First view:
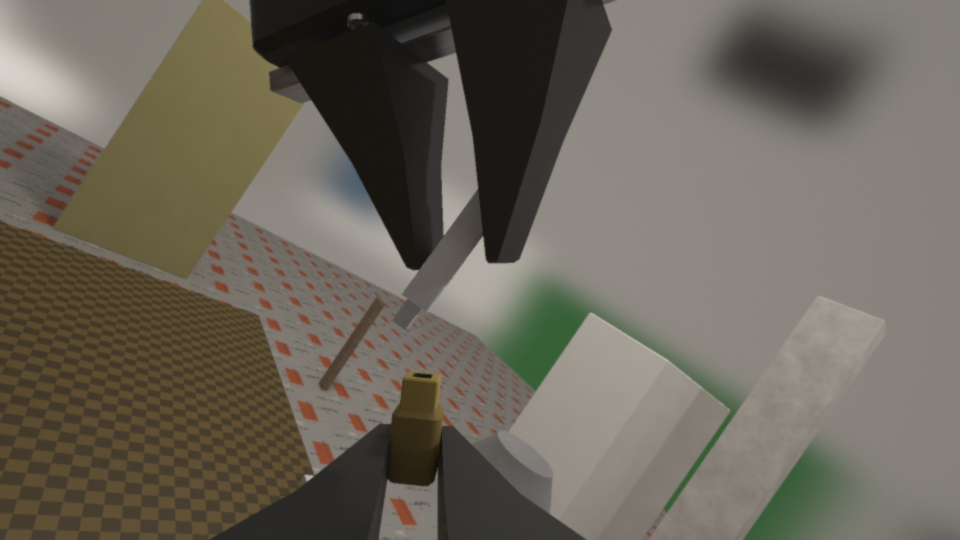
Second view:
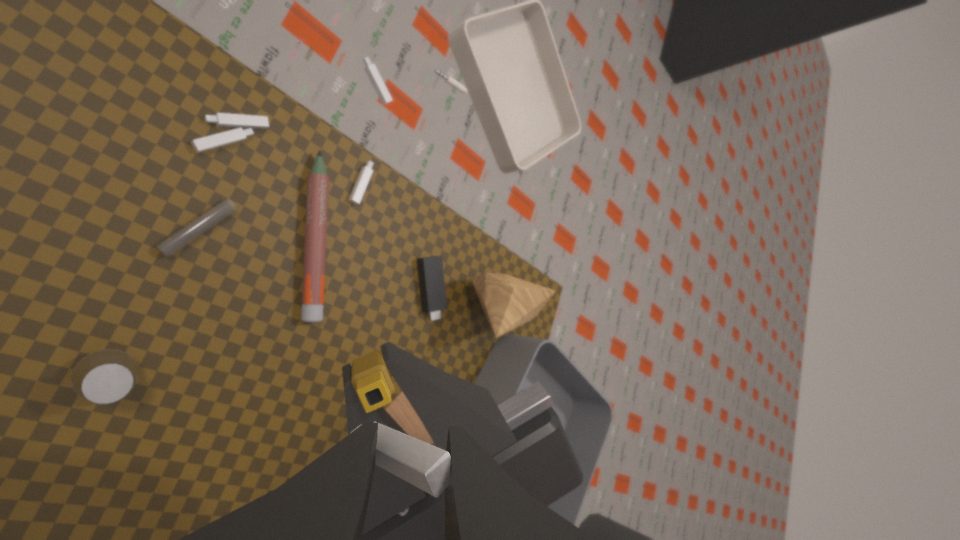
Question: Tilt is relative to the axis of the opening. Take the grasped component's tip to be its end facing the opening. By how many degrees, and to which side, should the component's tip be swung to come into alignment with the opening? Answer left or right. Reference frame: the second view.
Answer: 28 degrees, right
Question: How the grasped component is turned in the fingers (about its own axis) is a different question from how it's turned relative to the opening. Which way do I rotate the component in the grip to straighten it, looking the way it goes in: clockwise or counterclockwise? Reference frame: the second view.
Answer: clockwise
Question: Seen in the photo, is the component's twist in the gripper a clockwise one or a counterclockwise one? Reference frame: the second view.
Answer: It's a counterclockwise twist.
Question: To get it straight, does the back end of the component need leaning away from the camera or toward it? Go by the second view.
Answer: Away from the camera
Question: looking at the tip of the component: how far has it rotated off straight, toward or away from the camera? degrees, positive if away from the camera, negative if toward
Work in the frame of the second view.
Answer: +11°
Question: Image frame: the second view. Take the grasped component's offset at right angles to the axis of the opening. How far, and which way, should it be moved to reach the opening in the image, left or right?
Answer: 4.9 mm right
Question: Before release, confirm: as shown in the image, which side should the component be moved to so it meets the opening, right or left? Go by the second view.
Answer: Right
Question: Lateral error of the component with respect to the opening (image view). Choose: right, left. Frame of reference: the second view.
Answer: Left
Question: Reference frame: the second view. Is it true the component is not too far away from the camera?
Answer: No
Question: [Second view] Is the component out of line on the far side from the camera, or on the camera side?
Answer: On the far side from the camera, 4.8 mm.
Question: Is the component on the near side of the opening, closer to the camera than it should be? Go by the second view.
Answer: No
